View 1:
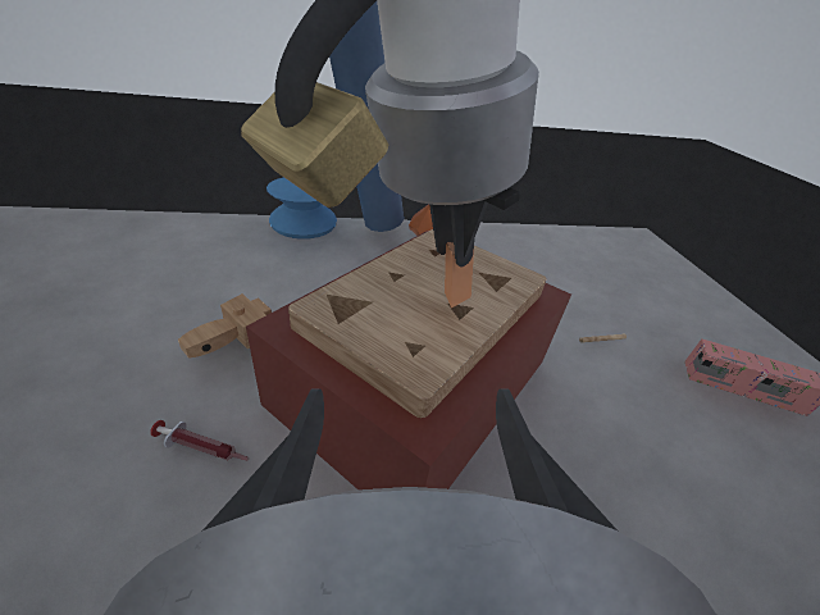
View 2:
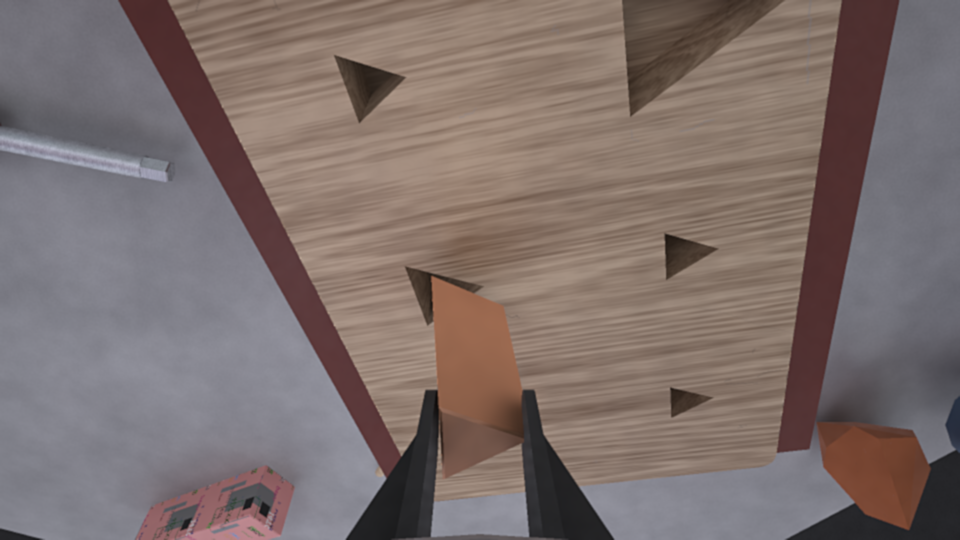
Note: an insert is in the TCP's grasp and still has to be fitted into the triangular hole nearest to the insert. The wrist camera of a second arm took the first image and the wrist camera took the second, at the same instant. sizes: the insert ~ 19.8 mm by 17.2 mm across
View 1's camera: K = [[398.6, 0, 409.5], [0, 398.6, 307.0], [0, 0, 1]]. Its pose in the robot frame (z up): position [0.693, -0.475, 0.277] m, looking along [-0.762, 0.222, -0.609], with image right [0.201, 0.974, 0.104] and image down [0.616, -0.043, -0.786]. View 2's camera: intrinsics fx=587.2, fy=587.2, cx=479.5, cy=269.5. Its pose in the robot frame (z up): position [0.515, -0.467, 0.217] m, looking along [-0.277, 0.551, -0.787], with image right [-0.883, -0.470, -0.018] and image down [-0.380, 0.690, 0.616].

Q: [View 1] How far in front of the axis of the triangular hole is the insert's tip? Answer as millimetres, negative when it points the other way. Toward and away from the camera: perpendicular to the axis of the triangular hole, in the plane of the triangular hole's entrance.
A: -1.8
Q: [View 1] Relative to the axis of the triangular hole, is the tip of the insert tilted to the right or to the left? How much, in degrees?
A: Right, 8°
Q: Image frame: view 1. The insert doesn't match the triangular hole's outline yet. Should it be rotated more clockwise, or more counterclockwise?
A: It should be rotated more counterclockwise.
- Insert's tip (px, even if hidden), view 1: (455, 299)
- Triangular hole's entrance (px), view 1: (460, 310)
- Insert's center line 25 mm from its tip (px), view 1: (456, 269)
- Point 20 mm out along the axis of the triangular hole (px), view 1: (465, 287)
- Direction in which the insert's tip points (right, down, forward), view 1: [0.04, 0.81, 0.58]
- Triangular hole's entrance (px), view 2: (438, 293)
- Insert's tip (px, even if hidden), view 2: (456, 307)
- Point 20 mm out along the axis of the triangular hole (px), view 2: (432, 350)
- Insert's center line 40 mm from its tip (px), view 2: (471, 435)
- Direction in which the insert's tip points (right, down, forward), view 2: [-0.10, -0.54, 0.83]
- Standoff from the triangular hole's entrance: 6.9 mm
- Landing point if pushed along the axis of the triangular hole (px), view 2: (458, 289)
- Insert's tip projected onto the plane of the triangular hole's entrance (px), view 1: (454, 307)
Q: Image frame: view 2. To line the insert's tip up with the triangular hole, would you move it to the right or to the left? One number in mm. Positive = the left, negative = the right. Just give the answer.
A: 4.7
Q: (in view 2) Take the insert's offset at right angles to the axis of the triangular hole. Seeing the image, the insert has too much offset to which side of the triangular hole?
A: The right
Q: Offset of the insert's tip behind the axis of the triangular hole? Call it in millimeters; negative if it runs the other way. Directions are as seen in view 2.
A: -2.0
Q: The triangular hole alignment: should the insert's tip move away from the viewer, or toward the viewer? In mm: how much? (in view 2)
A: Away, 2.0 mm
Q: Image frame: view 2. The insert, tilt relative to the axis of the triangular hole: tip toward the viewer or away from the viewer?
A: Away
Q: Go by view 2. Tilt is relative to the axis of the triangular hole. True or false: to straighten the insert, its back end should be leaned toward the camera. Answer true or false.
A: false
